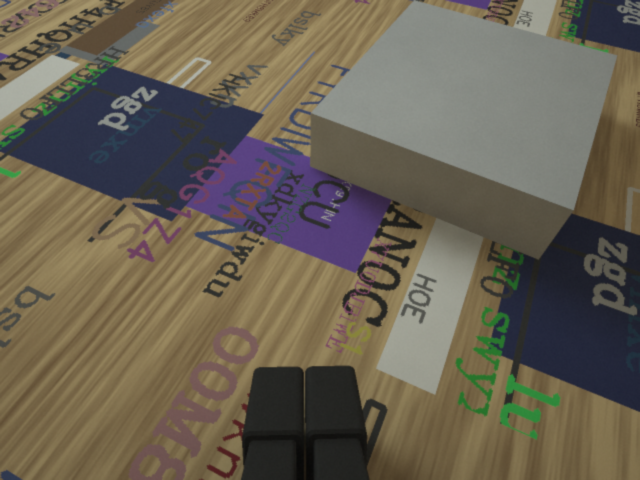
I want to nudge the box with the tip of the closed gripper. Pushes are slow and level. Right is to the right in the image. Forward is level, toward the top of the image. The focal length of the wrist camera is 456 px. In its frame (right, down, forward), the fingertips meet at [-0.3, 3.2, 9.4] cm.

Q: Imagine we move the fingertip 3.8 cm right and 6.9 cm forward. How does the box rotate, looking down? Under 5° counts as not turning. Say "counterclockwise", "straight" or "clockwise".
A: straight

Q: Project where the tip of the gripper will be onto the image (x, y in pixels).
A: [435, 166]

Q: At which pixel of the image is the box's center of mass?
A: [466, 109]

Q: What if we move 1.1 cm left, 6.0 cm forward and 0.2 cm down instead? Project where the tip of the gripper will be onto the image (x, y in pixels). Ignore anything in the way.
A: [270, 189]

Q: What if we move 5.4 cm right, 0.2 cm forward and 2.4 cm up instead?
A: [620, 337]
